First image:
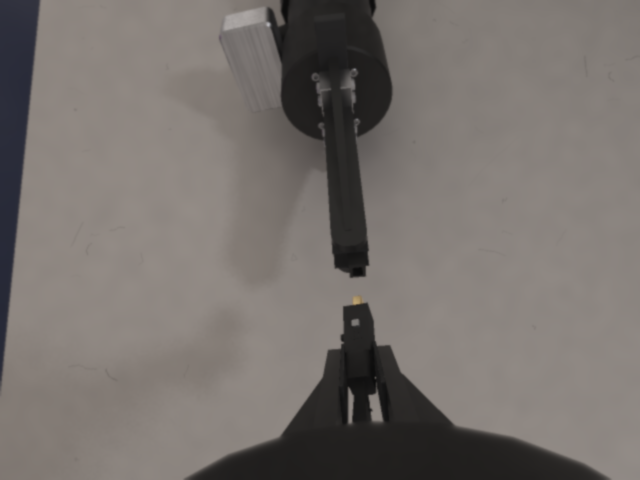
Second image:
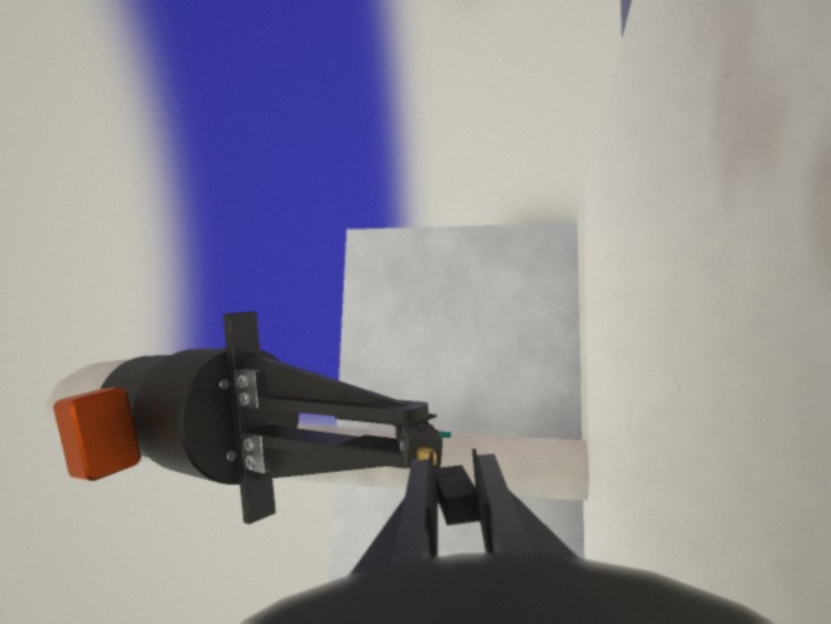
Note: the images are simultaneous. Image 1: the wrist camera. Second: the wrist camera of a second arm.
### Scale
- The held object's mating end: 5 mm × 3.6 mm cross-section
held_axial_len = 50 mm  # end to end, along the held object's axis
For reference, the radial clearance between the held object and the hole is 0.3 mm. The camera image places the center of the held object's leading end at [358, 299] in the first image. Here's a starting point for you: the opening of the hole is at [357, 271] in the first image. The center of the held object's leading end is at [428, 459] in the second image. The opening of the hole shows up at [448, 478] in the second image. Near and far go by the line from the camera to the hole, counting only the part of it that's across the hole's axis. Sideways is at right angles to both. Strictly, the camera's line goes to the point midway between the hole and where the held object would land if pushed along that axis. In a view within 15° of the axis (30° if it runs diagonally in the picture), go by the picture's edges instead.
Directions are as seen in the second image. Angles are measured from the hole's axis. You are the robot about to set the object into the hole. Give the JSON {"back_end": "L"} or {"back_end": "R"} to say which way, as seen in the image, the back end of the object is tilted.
{"back_end": "L"}

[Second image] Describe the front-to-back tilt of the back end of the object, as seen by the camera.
Leaning toward the camera

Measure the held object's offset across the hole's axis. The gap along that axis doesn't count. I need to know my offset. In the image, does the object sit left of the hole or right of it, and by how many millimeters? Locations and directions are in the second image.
Left of it, 3.2 mm

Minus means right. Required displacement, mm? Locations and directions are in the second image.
-3.2 mm
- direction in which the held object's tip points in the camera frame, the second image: [0.16, 0.05, -0.99]

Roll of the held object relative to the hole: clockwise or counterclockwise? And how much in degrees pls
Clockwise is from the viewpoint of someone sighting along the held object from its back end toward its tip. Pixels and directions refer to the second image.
counterclockwise, 9.8 degrees
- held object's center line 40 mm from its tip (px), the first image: [362, 398]
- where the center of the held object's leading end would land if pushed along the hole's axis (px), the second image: [435, 476]
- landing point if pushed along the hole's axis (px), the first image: [354, 266]
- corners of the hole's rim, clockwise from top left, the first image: [352, 267], [362, 266], [363, 275], [352, 276]

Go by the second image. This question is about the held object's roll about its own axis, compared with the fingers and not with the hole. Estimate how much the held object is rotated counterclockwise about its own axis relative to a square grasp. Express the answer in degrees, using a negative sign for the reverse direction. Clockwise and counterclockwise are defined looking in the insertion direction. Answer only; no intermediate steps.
9.7
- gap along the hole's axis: 16.9 mm
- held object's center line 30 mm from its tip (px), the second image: [414, 433]
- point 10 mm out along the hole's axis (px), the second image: [443, 468]

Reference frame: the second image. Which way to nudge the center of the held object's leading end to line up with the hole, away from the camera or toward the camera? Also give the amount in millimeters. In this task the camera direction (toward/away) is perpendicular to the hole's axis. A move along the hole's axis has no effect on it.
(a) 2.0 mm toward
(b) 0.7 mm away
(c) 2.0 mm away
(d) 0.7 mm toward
c

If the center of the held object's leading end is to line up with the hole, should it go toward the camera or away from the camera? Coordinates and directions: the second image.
away
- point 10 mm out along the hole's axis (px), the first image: [359, 290]
